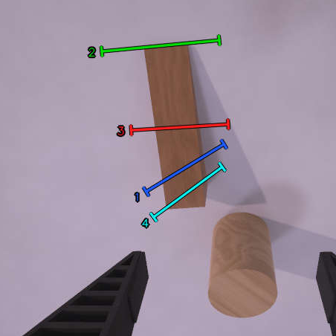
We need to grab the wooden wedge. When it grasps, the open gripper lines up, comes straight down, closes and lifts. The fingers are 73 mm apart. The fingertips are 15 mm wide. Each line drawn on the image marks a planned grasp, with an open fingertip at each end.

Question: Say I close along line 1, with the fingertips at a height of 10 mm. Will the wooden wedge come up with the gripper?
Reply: Yes.
